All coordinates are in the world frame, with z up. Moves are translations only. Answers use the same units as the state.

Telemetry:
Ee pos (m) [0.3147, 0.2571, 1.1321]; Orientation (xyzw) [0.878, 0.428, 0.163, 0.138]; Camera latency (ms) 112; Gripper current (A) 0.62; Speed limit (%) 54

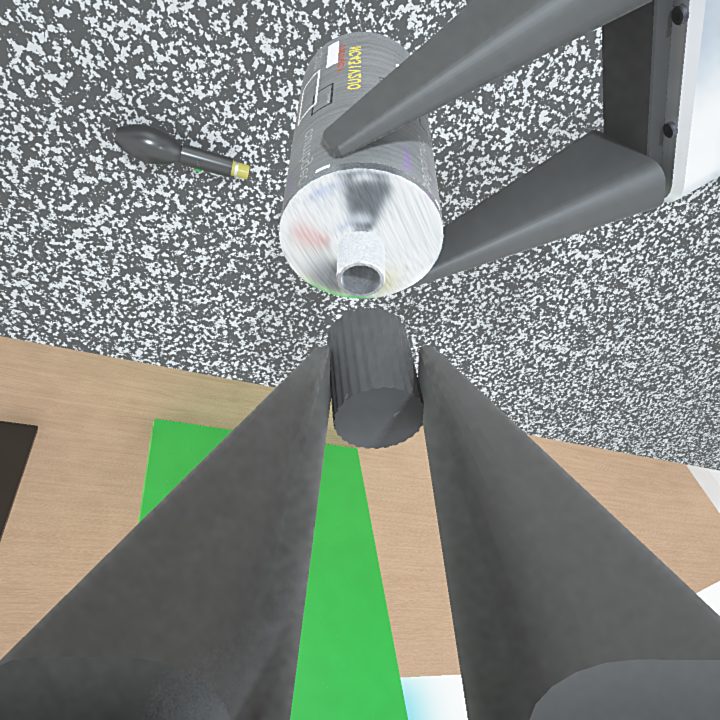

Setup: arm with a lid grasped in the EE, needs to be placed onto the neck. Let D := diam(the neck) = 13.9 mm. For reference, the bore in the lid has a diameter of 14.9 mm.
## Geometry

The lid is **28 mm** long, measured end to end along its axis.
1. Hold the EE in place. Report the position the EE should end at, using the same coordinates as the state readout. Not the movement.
[0.3147, 0.2571, 1.1321]
